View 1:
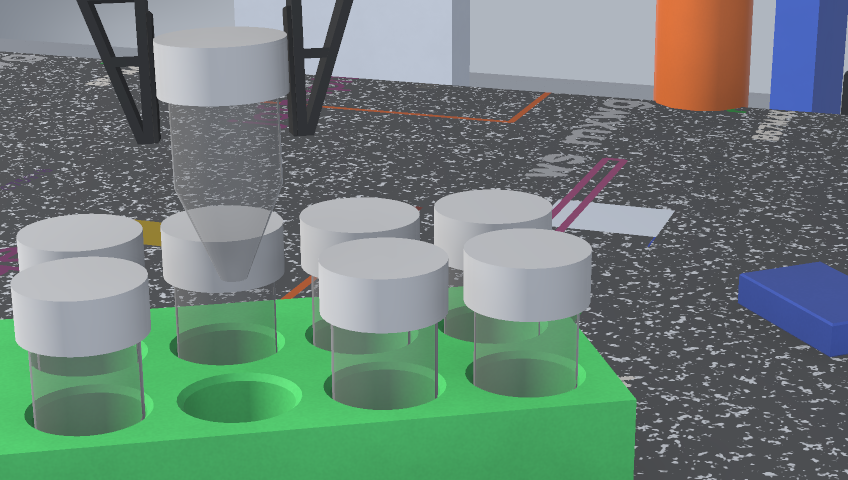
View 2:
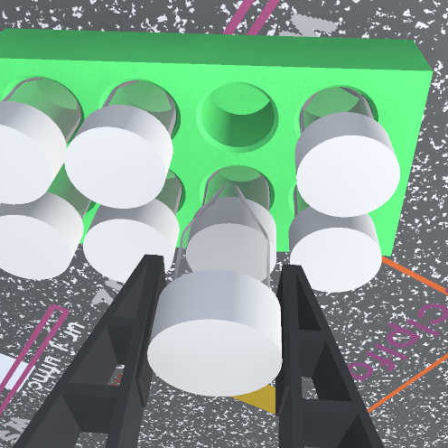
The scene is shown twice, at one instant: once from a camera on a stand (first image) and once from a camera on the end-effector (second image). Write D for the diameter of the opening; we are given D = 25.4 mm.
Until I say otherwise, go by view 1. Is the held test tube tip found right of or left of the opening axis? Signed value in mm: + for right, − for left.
0

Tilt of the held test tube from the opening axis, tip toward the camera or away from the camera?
Toward

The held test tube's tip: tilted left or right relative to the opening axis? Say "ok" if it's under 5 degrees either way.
ok

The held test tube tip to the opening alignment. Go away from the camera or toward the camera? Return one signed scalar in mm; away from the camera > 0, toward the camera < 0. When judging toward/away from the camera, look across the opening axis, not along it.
-11

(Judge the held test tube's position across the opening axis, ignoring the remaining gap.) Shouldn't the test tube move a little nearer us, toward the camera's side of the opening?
Yes

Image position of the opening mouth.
(239, 396)

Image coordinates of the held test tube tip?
(234, 277)

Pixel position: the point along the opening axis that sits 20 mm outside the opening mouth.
(236, 314)

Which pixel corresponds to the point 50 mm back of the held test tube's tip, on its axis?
(221, 61)

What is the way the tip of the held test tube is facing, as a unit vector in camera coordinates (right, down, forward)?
[0.02, 0.96, 0.28]

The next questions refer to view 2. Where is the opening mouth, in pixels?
(237, 118)

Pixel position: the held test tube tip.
(230, 191)

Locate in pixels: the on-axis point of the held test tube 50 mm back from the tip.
(216, 338)

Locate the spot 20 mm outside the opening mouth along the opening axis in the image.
(233, 152)

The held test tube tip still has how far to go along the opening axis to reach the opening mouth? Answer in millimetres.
25 mm

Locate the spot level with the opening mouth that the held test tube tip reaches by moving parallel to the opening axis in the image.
(235, 146)

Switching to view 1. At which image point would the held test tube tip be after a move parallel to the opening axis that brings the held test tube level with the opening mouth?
(238, 377)

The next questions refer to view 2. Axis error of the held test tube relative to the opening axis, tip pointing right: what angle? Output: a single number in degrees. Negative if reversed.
-1

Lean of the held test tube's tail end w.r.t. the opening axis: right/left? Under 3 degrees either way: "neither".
neither
